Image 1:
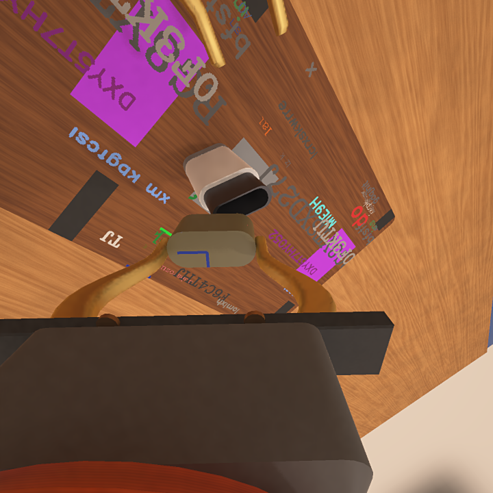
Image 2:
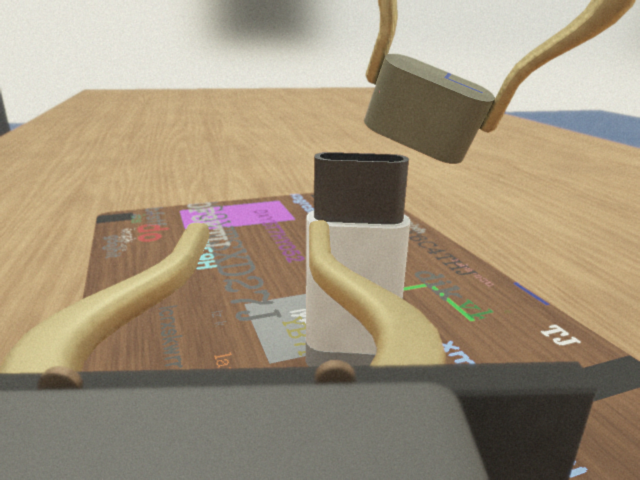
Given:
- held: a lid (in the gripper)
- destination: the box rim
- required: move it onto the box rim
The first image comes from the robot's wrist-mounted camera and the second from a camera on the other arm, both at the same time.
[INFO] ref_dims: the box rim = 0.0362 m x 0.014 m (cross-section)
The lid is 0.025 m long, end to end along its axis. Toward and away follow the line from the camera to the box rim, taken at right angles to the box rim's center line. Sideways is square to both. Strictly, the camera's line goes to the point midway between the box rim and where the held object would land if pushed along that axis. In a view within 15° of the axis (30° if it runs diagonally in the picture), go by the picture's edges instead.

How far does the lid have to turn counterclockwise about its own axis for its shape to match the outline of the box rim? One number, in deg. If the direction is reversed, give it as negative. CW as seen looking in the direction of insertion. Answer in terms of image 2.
19
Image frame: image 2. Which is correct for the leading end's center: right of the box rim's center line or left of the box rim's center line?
Right
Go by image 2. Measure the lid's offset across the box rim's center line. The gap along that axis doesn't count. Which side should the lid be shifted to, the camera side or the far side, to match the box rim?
The camera side, 3.7 mm.
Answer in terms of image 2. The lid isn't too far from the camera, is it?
Yes, it is.
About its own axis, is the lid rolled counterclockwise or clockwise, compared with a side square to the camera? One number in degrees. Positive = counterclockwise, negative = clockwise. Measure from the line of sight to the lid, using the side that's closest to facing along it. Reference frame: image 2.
-6
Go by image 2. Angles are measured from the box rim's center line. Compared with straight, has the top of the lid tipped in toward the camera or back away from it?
It has tipped 14 degrees in toward the camera.
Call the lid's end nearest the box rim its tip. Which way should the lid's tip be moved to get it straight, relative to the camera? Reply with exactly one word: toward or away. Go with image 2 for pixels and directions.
toward
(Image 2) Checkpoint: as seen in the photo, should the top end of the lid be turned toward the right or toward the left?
left
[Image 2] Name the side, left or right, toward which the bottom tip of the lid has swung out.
left
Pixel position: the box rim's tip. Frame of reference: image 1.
(242,206)
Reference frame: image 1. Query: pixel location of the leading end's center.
(216,229)
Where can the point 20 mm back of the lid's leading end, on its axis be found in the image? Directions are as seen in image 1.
(212,245)
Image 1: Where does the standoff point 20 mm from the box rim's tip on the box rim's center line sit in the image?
(255,222)
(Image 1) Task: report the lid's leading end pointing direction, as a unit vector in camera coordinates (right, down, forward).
[-0.02, -0.43, 0.90]
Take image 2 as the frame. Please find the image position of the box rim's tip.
(361,156)
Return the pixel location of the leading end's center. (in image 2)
(413,138)
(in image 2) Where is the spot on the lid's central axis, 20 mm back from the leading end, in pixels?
(434,88)
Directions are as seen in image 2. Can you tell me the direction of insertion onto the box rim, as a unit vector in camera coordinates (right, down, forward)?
[-0.02, 0.92, 0.40]
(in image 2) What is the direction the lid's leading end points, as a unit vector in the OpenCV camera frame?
[-0.25, 0.75, 0.61]
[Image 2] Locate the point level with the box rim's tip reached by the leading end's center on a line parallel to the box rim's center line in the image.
(411,157)
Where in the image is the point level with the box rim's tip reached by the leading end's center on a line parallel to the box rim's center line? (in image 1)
(213,223)
